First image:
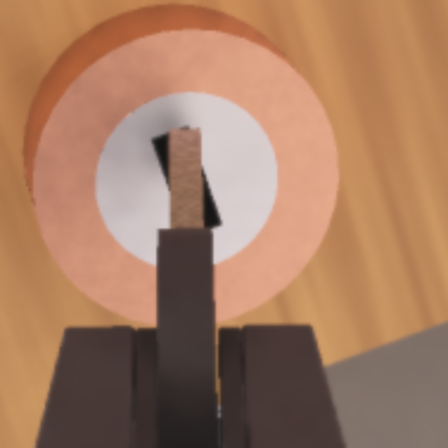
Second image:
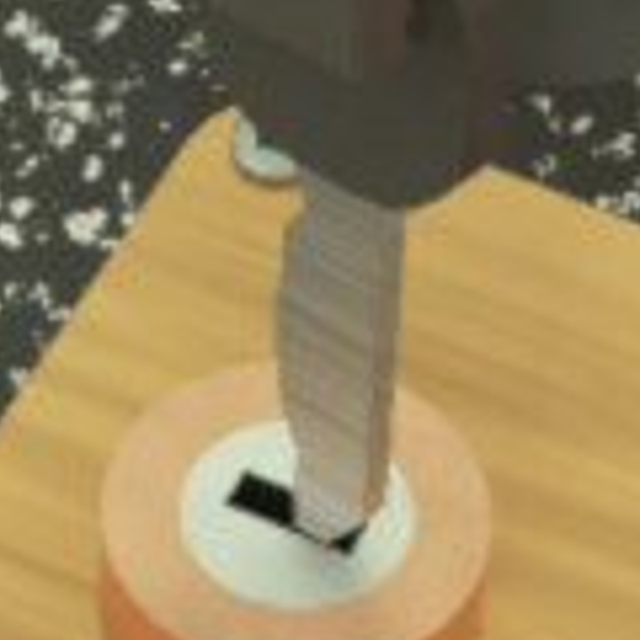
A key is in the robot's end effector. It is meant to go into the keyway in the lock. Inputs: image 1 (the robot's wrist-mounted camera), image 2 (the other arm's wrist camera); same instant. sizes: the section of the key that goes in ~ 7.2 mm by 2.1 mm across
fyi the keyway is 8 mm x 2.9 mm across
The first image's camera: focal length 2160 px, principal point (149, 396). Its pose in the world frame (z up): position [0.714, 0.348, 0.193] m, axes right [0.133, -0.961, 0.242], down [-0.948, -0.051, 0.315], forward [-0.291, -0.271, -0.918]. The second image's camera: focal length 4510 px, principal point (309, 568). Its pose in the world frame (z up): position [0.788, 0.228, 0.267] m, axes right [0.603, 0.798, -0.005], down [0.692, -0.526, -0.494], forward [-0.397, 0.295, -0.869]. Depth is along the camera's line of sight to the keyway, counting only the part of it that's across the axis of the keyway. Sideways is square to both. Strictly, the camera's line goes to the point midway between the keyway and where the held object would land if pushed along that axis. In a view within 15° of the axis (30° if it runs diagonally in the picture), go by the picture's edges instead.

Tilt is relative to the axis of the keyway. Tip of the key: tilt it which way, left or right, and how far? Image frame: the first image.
11° to the left
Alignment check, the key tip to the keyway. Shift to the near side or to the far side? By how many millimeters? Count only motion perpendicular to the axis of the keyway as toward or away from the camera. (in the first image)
far side, 1.7 mm
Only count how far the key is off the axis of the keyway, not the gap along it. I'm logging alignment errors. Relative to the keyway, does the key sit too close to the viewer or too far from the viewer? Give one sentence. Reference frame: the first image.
It sits too close to the viewer.
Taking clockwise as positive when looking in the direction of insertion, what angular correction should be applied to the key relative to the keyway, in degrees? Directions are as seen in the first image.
-17°
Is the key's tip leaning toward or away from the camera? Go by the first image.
It's leaning toward the camera.
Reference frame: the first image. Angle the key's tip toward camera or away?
away
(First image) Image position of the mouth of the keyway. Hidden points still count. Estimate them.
(187, 182)
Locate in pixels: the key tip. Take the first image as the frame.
(186, 159)
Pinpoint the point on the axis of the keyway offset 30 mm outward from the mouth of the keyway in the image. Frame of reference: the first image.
(258, 318)
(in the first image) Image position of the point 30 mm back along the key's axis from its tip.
(188, 360)
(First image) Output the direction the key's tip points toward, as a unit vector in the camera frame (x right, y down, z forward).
[0.01, -0.49, 0.87]
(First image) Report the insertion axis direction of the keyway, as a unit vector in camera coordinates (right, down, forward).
[-0.12, -0.36, 0.92]
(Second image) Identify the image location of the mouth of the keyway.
(296, 512)
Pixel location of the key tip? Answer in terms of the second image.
(323, 524)
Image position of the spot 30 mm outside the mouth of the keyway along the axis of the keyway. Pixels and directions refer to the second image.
(324, 162)
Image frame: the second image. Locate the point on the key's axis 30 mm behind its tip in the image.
(347, 94)
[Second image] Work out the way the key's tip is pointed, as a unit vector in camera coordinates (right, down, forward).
[-0.04, 0.74, 0.68]
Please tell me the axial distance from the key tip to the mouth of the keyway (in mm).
0.6 mm
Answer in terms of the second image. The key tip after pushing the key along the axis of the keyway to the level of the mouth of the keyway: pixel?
(322, 531)
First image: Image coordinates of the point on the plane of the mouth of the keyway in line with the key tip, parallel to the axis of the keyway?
(185, 156)
